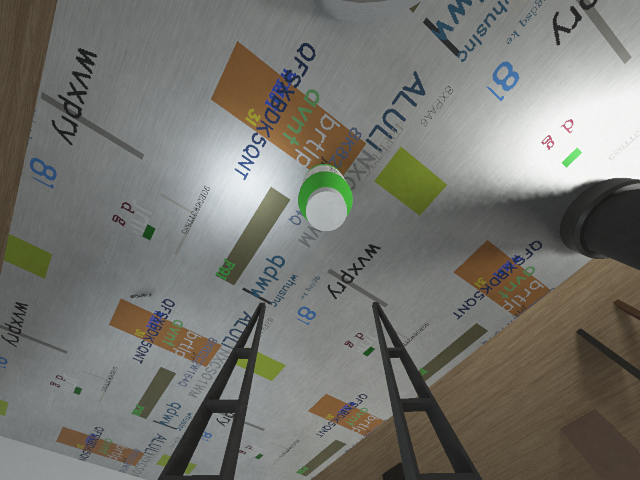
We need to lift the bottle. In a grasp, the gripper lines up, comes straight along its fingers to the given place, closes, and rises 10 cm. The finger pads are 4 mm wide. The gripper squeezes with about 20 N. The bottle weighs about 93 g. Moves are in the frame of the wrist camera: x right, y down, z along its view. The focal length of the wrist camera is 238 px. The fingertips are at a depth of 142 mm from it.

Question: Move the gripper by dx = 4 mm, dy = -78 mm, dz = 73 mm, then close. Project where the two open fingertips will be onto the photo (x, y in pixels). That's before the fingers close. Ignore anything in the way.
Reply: [288, 196] and [358, 195]

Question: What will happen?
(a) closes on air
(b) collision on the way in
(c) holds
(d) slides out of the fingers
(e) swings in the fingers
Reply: c

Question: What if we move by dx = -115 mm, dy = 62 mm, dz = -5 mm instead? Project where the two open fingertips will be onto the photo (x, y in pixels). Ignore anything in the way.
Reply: [62, 415] and [174, 414]

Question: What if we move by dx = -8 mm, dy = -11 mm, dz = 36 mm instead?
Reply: [265, 277] and [351, 277]

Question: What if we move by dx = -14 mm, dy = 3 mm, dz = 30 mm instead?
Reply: [255, 298] and [343, 297]

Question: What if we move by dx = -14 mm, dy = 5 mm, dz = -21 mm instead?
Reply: [228, 324] and [353, 324]

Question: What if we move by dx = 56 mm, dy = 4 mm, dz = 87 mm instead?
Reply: [344, 284] and [410, 284]

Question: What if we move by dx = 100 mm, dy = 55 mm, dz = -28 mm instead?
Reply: [459, 436] and [592, 434]

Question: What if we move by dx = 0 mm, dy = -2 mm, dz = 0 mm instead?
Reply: [265, 302] and [372, 301]
